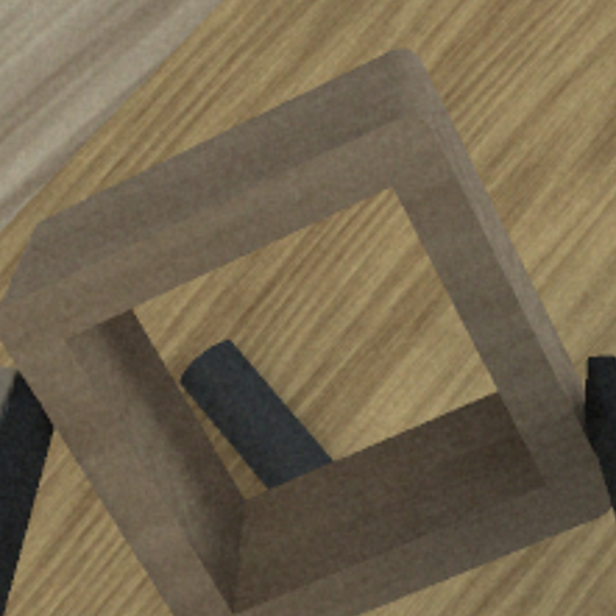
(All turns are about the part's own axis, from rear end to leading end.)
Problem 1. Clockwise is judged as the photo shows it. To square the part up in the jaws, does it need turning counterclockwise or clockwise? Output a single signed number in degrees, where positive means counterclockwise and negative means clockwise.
-26
